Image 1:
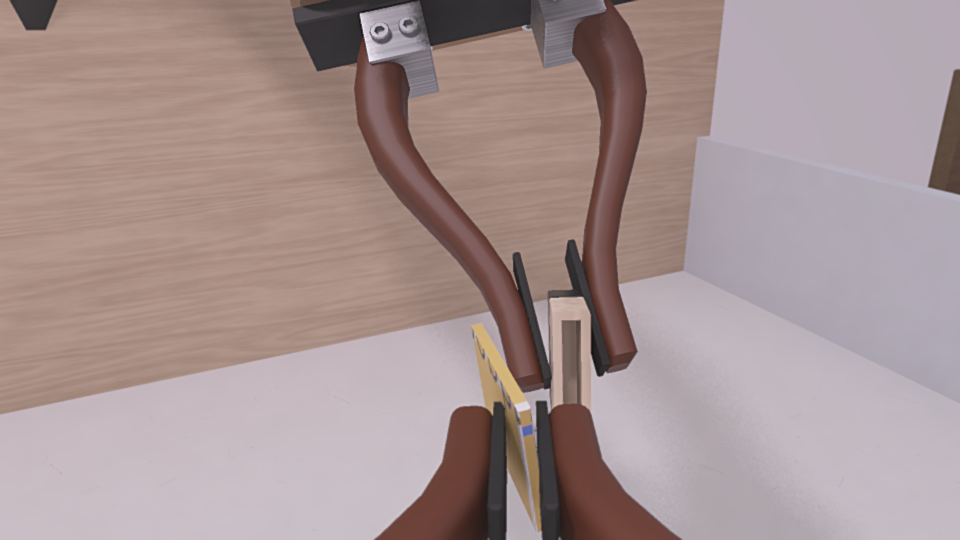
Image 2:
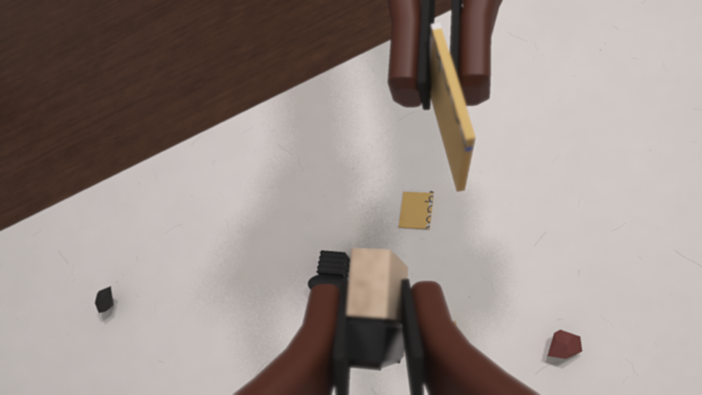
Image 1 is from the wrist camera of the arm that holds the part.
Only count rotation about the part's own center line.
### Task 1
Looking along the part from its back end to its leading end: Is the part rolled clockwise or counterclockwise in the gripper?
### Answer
counterclockwise
